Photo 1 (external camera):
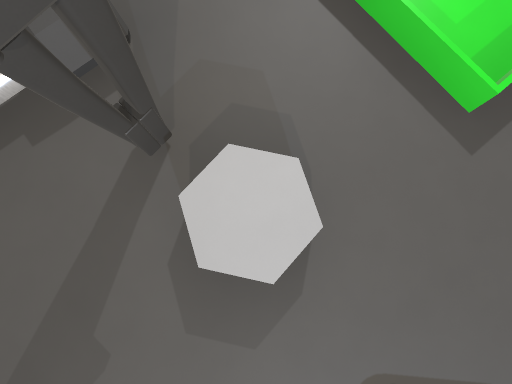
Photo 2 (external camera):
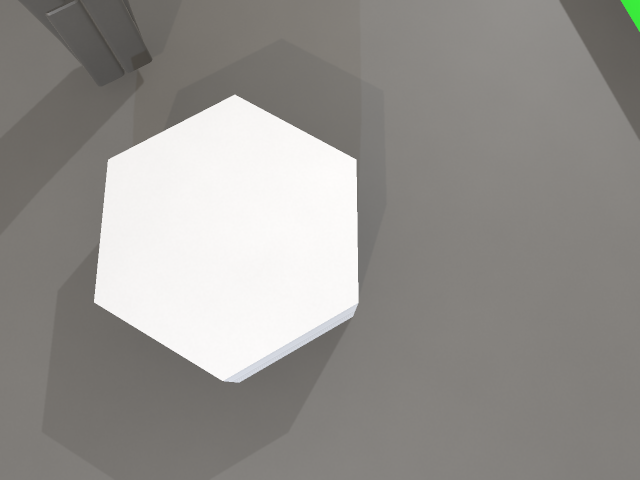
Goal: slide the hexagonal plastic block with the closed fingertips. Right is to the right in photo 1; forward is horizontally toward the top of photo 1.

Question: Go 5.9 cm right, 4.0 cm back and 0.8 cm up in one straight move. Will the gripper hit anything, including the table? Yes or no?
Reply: Yes
